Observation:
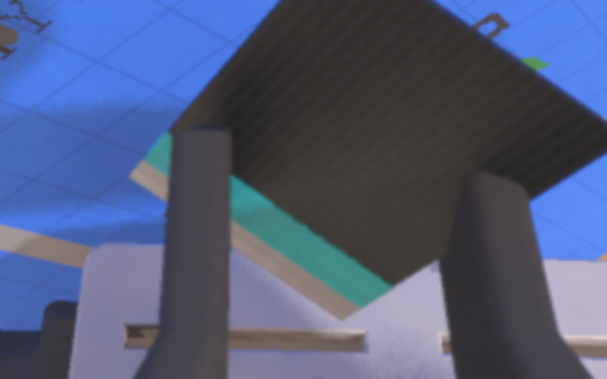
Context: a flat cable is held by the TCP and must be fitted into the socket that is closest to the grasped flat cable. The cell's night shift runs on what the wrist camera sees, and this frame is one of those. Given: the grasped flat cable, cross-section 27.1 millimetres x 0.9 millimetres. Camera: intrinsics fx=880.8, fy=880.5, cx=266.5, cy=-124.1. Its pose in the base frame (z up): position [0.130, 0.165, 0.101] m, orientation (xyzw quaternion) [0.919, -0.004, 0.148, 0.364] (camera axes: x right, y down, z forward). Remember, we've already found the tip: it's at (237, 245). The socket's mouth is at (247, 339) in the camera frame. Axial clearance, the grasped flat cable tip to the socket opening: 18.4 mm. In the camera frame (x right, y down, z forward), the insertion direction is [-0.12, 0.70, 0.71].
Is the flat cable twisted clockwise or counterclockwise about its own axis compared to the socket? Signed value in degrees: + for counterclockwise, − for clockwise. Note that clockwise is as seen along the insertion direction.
-23
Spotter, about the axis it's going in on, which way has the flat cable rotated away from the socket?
Clockwise
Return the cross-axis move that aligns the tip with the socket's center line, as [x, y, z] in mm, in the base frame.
[1.9, -0.2, 4.1]
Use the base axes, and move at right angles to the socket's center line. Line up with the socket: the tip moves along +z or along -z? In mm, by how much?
4.1 mm +z
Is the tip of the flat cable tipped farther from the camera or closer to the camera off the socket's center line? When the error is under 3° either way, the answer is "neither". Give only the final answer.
Closer
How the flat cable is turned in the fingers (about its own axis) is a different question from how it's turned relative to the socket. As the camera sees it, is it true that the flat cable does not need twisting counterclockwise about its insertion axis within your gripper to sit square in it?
No
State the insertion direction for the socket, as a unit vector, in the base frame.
[0.00, -1.00, -0.06]
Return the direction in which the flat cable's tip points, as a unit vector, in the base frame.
[-0.35, -0.93, -0.13]
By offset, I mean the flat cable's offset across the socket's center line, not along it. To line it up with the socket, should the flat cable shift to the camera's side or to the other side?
the camera's side
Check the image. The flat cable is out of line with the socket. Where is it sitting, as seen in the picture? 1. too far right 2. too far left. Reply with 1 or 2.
2
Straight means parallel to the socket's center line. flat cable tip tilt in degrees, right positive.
-20
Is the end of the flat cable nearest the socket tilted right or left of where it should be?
left
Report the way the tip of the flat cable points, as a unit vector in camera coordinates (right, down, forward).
[-0.46, 0.63, 0.62]
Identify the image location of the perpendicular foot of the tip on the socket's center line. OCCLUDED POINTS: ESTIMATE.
(265, 281)
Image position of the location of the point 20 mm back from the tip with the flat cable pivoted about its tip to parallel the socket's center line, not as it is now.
(257, 155)
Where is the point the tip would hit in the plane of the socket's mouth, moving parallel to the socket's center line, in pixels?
(222, 306)
